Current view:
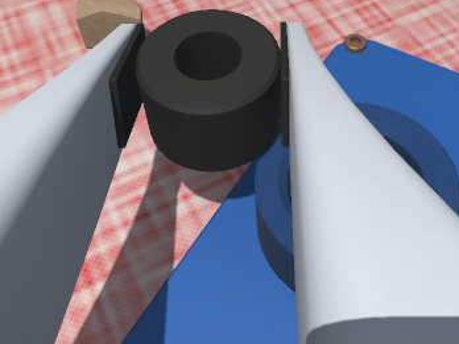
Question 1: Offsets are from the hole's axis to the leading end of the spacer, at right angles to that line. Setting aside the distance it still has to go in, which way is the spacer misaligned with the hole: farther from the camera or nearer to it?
Farther

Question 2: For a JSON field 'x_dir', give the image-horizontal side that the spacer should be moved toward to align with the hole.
right
